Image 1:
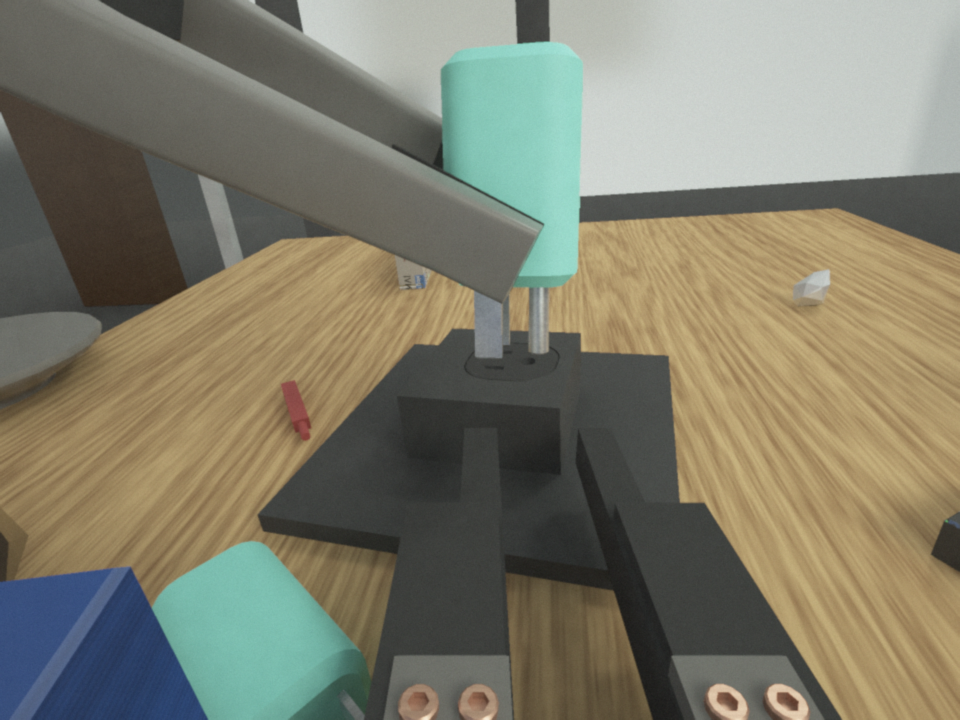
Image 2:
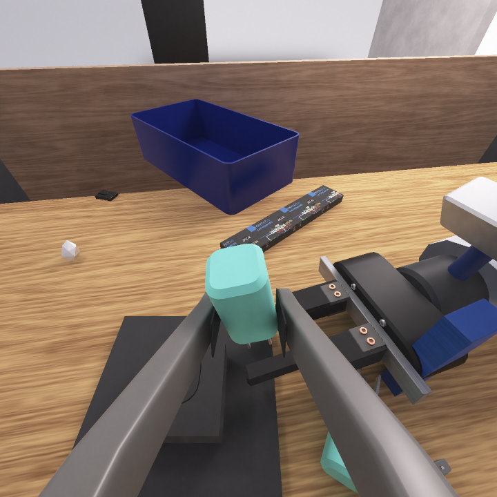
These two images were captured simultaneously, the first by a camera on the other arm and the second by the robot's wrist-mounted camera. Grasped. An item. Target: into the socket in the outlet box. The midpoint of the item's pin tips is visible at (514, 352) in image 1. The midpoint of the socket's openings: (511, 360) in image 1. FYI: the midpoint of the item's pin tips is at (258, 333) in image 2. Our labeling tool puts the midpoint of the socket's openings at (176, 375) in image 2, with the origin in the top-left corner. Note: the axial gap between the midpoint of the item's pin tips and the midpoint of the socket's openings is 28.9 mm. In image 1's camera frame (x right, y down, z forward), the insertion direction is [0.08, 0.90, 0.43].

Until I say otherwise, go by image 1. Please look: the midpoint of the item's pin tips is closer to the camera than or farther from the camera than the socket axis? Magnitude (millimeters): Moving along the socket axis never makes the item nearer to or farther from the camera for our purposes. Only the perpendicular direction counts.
Closer, 55 mm
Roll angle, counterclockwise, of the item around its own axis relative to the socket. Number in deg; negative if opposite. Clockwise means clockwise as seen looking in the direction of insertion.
6
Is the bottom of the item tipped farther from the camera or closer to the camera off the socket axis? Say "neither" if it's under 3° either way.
Closer
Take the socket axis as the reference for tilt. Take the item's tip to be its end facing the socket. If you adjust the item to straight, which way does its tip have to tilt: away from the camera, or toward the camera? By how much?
Away from the camera, 11 degrees
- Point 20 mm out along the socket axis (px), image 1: (508, 308)
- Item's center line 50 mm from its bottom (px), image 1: (514, 131)
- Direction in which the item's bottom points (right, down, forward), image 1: [0.02, 0.97, 0.26]
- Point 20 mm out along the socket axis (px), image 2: (169, 363)
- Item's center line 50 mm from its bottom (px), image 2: (240, 284)
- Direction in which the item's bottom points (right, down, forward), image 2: [0.20, 0.70, 0.69]
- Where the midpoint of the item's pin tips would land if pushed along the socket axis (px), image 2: (257, 353)
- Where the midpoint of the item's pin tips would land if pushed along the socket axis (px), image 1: (519, 449)
